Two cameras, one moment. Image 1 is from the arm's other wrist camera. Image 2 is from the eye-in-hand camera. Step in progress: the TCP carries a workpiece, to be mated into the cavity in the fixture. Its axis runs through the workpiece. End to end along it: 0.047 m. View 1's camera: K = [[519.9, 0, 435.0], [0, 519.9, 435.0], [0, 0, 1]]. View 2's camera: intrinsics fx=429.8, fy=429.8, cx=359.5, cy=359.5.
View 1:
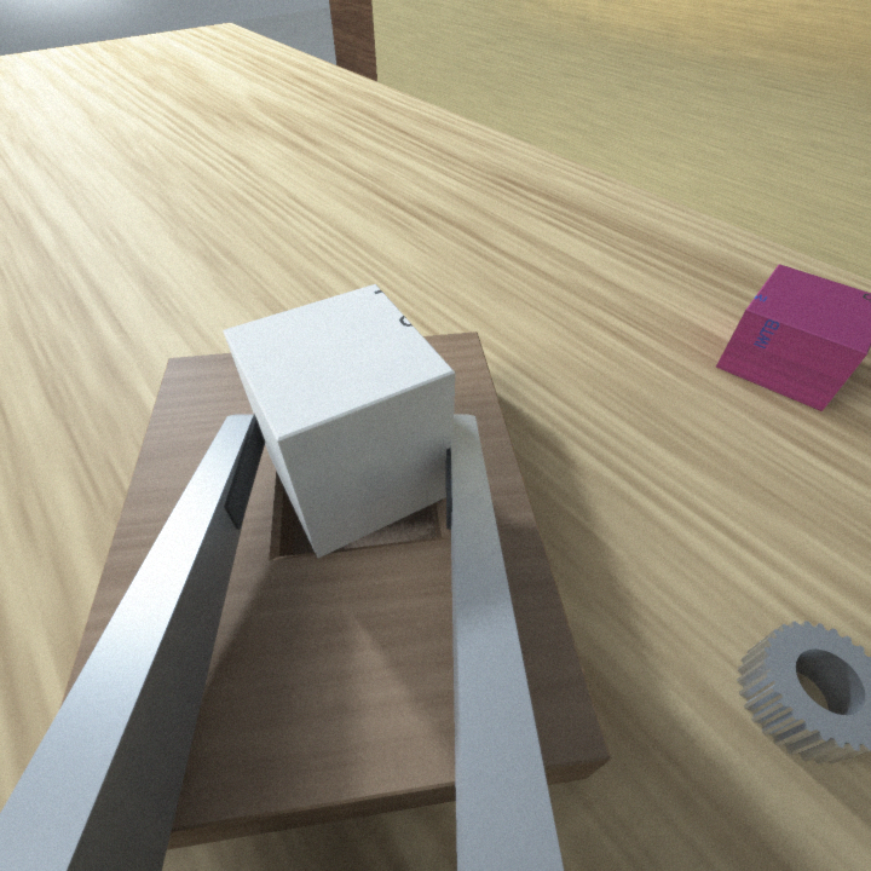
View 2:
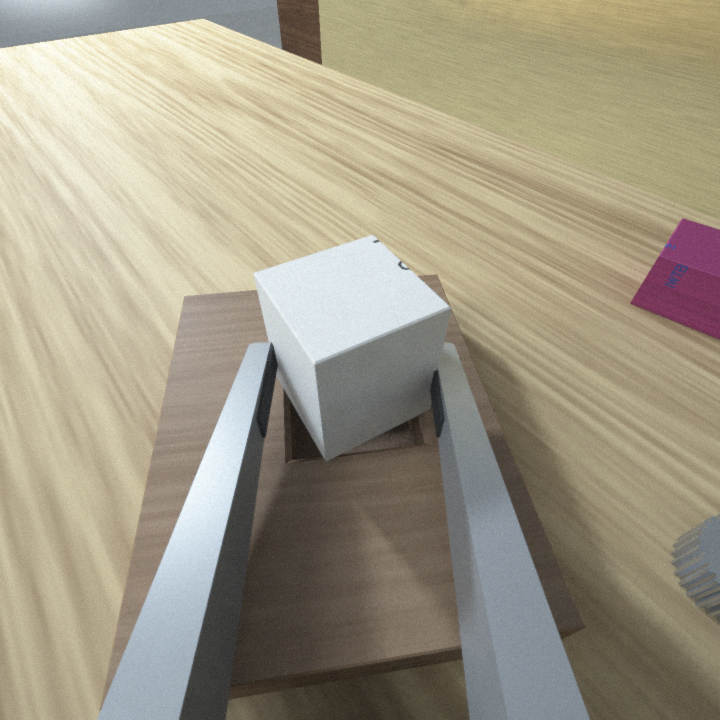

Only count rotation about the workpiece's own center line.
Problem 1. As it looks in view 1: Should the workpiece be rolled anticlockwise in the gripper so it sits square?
no
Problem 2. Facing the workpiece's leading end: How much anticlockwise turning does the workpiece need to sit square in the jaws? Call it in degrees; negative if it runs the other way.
+30
